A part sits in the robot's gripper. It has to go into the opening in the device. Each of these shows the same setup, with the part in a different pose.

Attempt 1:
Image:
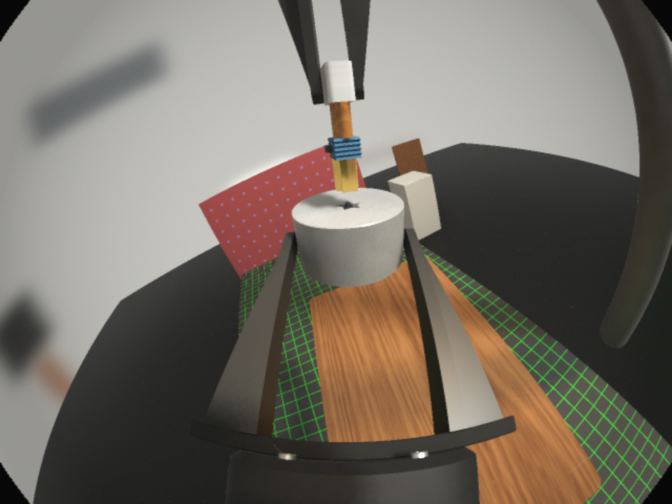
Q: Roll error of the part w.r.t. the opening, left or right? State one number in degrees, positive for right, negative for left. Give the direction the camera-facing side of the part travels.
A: 2

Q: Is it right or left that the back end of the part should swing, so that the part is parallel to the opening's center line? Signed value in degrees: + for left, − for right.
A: 0
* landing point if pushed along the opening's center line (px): [349, 205]

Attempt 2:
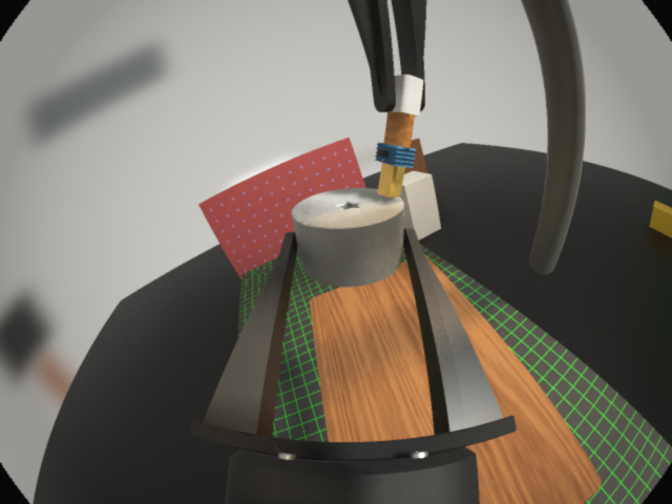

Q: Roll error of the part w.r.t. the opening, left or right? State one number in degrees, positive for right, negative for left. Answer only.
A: 16

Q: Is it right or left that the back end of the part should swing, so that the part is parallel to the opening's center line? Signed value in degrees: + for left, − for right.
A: 11
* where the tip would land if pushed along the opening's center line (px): [388, 199]

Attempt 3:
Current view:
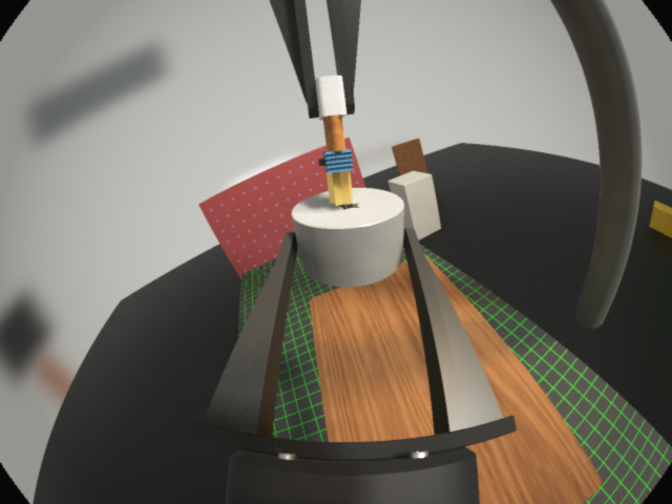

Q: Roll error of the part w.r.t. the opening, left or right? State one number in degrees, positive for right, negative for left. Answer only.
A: -2

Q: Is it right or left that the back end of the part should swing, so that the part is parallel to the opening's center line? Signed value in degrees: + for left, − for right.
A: -1
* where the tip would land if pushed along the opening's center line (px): [342, 206]

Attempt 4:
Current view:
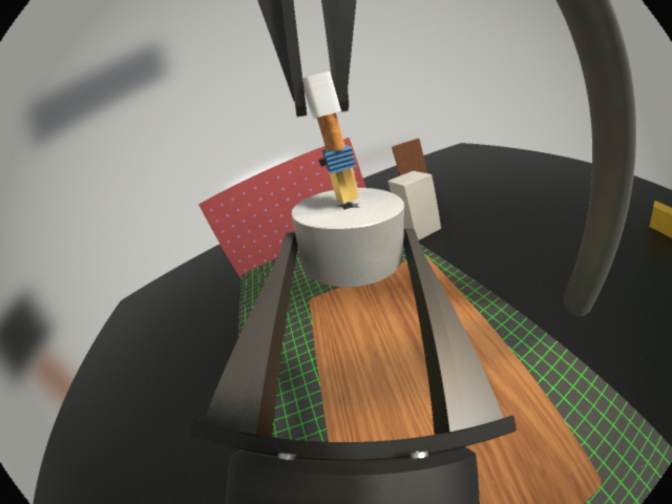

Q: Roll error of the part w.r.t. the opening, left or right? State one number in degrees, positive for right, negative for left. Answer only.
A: 0

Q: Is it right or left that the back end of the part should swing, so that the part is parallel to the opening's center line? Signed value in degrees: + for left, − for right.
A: -9
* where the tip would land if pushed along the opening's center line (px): [349, 205]

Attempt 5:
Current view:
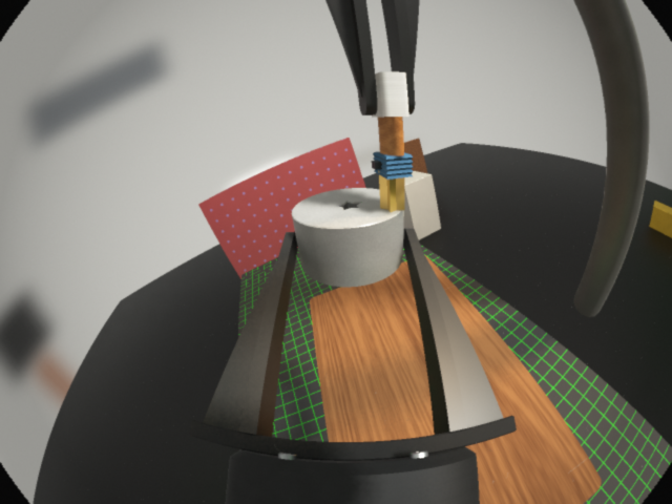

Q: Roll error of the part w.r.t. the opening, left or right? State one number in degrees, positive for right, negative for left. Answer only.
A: 2

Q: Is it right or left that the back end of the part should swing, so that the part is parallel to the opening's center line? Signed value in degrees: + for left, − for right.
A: 0
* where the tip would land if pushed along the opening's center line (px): [393, 208]

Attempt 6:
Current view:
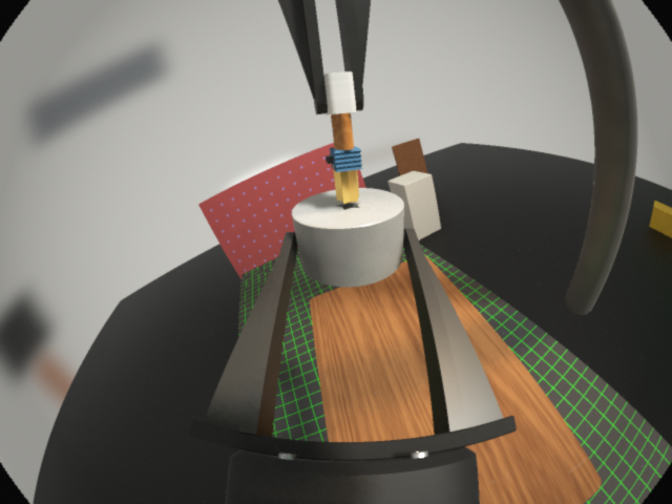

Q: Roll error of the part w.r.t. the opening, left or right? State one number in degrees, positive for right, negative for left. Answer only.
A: 0

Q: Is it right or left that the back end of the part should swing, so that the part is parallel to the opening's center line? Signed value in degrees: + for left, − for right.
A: 0
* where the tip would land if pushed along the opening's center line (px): [349, 205]

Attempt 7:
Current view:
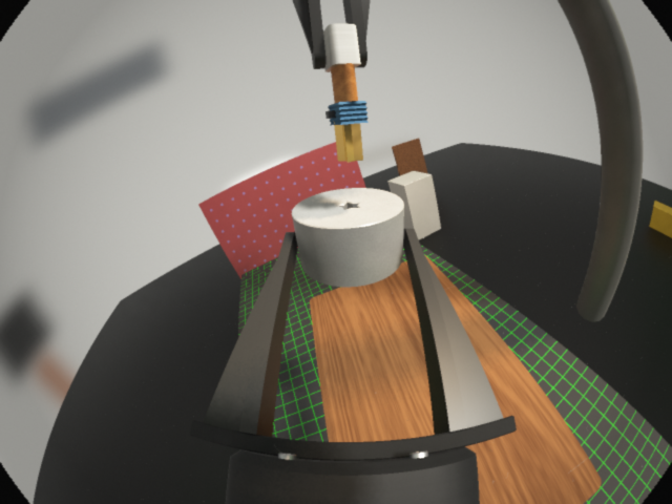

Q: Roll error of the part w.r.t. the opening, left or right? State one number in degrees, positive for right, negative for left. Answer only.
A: 7

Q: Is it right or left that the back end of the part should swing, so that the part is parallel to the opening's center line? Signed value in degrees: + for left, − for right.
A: 0
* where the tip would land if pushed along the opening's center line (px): [355, 208]

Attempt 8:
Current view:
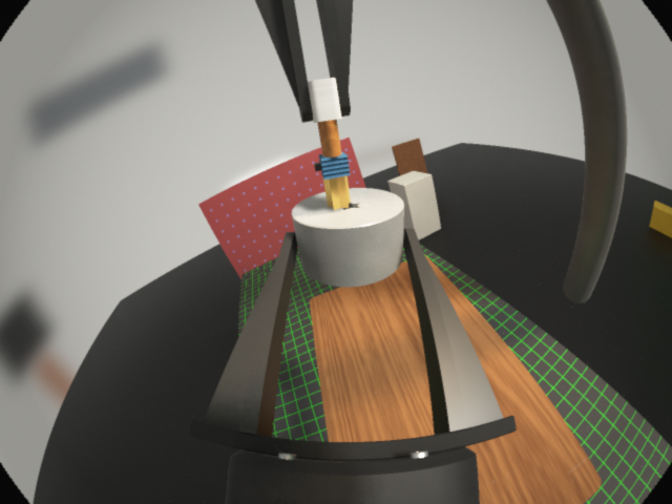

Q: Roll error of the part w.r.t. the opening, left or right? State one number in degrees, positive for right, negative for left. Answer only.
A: -1

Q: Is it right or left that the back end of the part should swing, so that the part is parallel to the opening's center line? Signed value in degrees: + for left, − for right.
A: -2
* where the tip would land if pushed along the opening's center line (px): [339, 206]
